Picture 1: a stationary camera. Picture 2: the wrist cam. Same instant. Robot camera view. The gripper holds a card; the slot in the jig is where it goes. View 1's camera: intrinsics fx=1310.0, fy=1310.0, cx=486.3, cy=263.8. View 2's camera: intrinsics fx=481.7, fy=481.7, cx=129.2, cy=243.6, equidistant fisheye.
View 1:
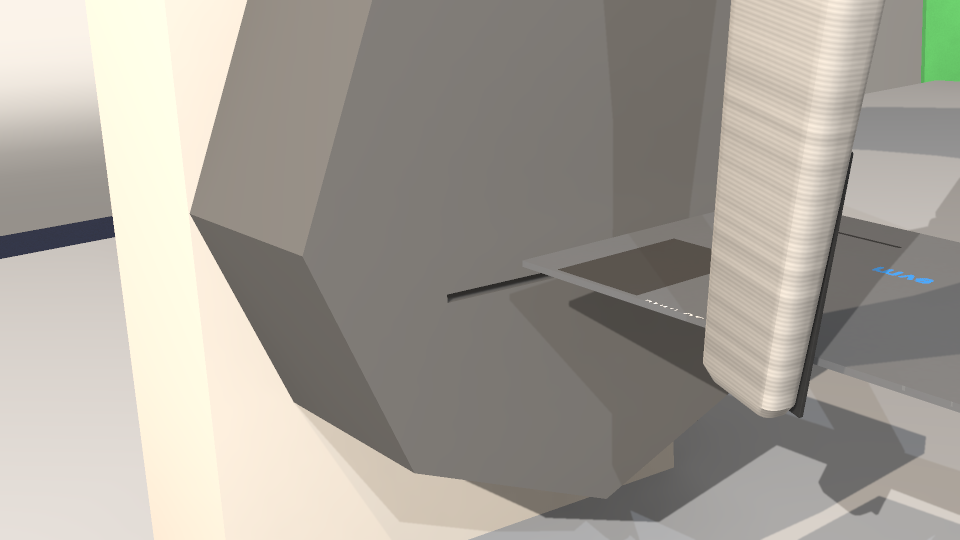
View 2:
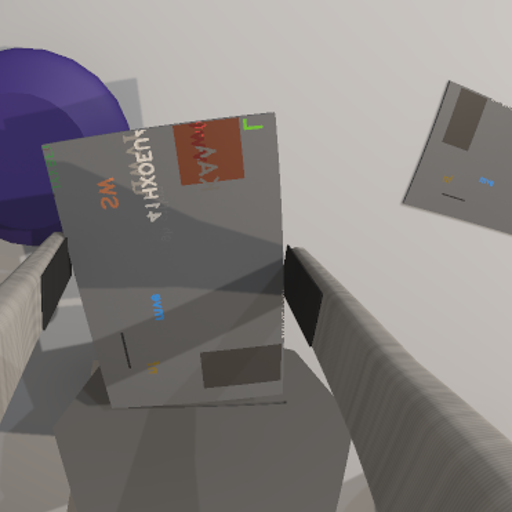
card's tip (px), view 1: (654, 229)
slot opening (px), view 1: (594, 264)
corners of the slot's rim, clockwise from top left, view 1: (453, 293), (716, 232), (716, 240), (453, 301)
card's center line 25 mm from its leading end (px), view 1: (790, 266)
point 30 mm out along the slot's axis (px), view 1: (730, 302)
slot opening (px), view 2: (207, 405)
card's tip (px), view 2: (196, 402)
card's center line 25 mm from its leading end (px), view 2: (188, 341)
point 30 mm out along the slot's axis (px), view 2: (211, 341)
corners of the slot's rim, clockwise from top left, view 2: (129, 404), (283, 400), (283, 403), (129, 407)
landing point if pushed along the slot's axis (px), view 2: (195, 421)
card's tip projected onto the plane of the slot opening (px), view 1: (612, 219)

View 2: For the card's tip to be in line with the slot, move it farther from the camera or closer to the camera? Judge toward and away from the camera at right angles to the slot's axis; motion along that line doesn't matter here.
farther

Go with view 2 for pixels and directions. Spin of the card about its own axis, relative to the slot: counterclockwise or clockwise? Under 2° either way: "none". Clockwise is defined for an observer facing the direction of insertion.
none

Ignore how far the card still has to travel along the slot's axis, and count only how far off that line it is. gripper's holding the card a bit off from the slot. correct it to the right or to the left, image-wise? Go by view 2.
to the right

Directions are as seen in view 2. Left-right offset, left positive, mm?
4 mm

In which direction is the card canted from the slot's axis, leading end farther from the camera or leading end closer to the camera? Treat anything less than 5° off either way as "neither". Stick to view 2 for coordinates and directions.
neither

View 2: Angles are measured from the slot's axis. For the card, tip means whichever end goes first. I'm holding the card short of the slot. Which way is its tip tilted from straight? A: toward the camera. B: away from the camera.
A

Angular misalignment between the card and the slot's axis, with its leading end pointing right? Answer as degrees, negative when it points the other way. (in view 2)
7

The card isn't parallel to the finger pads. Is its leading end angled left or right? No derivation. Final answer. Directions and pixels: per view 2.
right
